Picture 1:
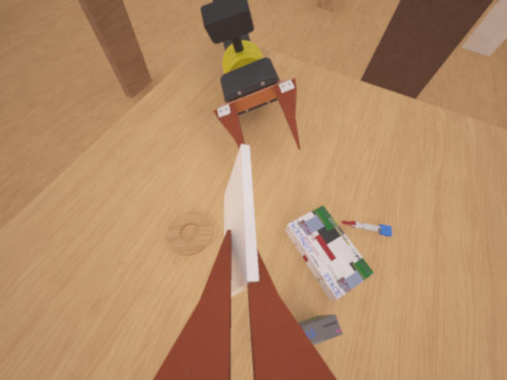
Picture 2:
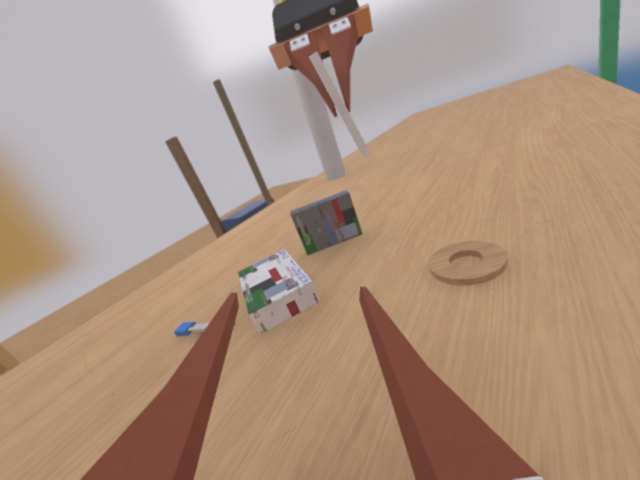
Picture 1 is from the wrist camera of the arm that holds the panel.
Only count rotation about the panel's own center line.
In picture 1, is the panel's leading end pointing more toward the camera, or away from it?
Away
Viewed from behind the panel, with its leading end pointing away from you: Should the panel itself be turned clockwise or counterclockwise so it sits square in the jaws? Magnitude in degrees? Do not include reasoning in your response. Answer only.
Counterclockwise, 12.4°
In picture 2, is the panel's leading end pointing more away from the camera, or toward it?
Toward
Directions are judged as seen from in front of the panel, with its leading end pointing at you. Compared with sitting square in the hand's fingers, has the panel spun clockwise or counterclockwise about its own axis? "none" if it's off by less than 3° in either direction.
Counterclockwise
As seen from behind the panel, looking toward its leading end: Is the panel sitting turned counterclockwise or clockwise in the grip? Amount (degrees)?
Clockwise, 12.4°
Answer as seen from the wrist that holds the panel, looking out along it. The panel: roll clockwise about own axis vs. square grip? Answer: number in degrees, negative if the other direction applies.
12.4
